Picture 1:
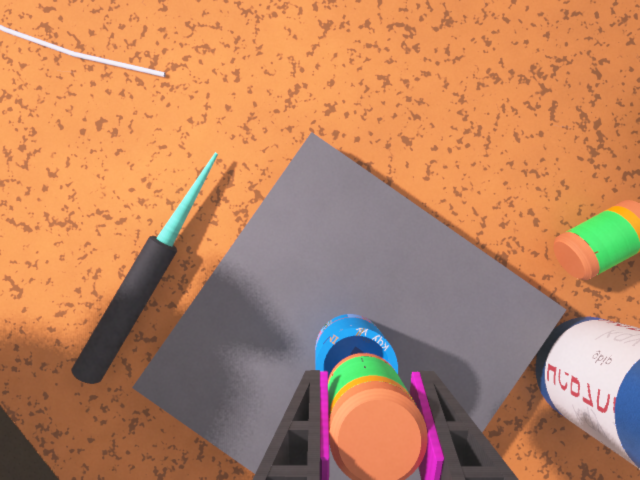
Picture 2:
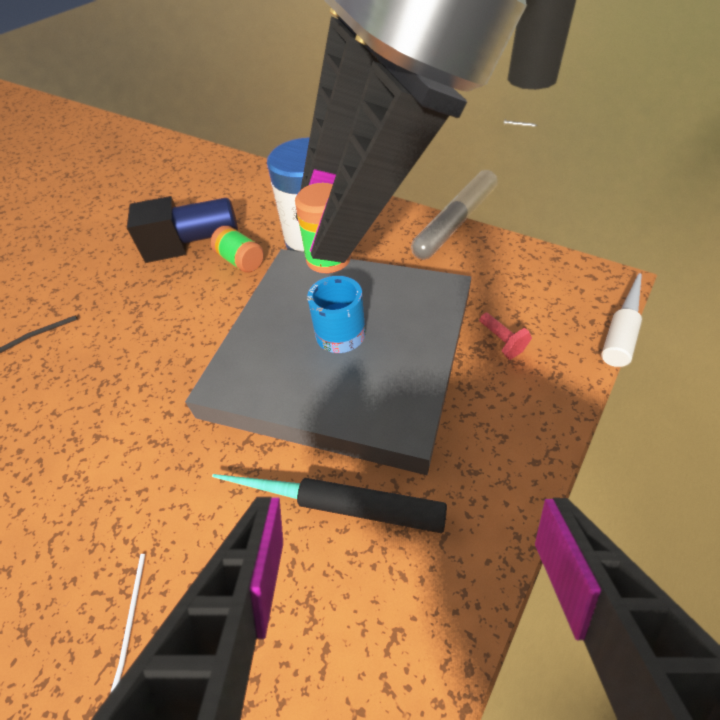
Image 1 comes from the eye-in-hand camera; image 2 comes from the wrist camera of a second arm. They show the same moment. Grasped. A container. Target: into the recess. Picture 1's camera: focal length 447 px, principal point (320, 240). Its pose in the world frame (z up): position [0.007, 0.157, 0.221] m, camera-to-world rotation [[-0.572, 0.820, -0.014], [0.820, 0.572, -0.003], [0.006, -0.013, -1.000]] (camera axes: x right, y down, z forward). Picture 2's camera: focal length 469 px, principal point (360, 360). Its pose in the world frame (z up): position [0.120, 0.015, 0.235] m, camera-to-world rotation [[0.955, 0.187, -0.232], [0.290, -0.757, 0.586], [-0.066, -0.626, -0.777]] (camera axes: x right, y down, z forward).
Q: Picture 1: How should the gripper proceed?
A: It's lined up and straight, so slide it straight in.
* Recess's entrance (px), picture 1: (356, 369)
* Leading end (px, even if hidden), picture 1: (363, 388)
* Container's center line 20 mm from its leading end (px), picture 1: (370, 411)
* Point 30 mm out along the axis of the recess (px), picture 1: (365, 395)
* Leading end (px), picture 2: (329, 260)
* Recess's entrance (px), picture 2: (334, 294)
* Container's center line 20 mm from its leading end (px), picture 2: (324, 229)
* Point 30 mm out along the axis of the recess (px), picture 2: (328, 251)
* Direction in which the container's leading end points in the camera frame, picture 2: [0.06, 0.62, 0.78]
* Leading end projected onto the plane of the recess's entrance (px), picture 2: (333, 294)
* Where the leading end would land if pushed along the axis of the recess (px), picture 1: (356, 368)
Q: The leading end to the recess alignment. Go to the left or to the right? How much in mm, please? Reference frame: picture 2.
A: 0.4 mm right
